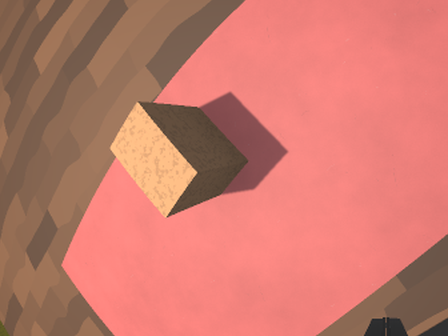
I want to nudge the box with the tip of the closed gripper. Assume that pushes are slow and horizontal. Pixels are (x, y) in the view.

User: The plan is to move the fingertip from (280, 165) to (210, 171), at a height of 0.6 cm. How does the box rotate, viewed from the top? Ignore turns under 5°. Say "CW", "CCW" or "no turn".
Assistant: CW
